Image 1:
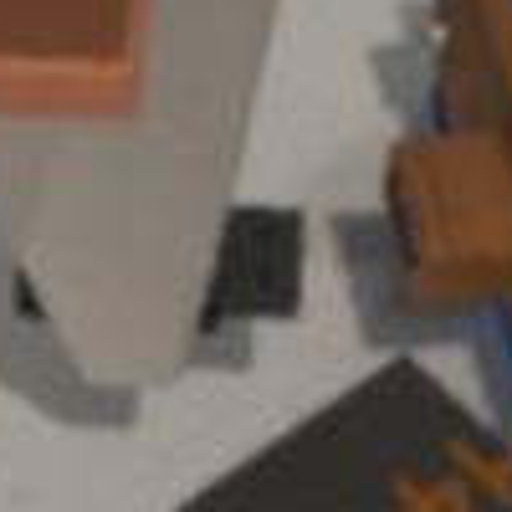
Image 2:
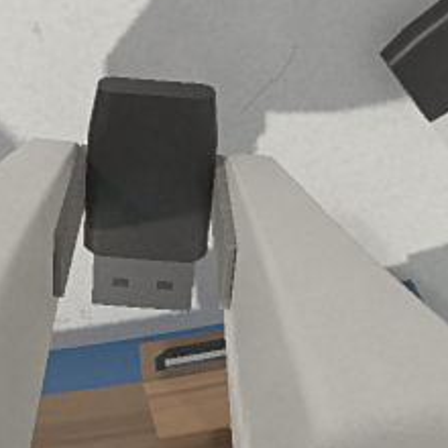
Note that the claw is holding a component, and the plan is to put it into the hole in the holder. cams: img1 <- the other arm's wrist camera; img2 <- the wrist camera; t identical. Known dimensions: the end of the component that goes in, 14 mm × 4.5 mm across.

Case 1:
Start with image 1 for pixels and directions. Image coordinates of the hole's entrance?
(403, 223)

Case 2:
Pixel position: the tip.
(302, 267)

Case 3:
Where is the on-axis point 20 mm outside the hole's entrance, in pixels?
(239, 236)

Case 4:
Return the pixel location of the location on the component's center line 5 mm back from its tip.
(259, 265)

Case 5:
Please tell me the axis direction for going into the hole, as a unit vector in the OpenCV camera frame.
[0.99, -0.07, 0.10]

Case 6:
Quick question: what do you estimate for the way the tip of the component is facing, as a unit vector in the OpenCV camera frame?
[0.99, 0.04, -0.14]

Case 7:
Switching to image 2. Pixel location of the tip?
(141, 300)

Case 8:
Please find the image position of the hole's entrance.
(200, 352)

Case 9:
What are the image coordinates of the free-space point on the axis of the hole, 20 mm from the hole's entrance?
(179, 253)

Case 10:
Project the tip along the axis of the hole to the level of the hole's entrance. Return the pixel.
(158, 367)

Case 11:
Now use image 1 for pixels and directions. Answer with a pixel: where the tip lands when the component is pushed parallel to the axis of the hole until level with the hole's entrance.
(418, 258)

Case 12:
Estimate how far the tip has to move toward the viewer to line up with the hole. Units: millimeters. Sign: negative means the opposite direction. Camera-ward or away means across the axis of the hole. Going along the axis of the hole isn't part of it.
-5.5

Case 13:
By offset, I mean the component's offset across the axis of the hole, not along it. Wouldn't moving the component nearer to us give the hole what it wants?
No

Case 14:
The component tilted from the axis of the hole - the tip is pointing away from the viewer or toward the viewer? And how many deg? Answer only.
14 degrees toward

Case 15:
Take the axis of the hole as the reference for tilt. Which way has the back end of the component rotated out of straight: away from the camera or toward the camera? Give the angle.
Away from the camera, 14°

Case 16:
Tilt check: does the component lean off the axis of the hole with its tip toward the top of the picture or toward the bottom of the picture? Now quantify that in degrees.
7 degrees down

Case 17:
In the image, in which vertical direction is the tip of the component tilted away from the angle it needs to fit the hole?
Down

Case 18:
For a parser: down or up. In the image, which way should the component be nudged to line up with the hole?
up

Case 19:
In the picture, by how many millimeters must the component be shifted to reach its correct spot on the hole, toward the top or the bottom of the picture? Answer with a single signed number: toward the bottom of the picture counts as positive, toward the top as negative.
-4.3 mm

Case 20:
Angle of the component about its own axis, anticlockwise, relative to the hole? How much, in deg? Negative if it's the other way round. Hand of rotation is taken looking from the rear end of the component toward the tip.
-5
